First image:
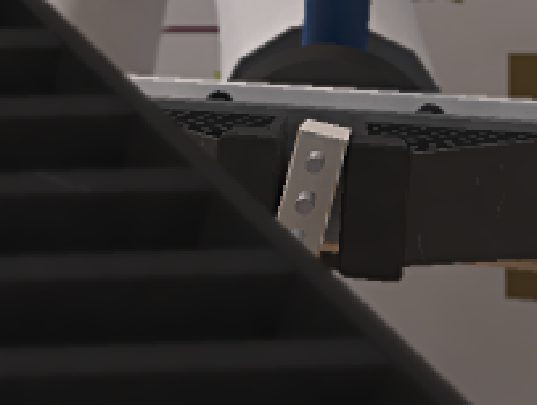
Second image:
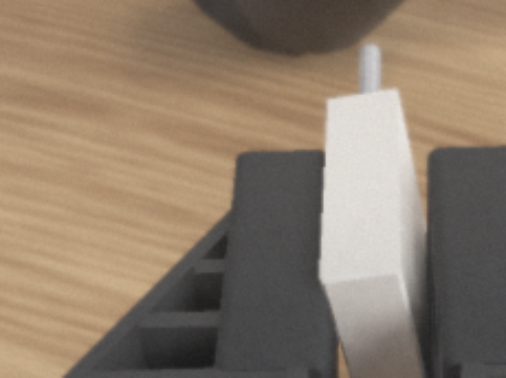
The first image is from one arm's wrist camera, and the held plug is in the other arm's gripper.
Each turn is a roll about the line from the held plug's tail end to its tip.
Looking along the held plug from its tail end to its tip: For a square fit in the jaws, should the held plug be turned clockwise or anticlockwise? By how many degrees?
Clockwise, 10°
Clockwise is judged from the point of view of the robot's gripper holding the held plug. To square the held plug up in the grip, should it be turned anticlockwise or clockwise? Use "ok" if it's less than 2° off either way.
Clockwise
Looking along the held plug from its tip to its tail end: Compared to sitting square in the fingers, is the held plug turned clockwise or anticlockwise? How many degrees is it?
Clockwise, 10°
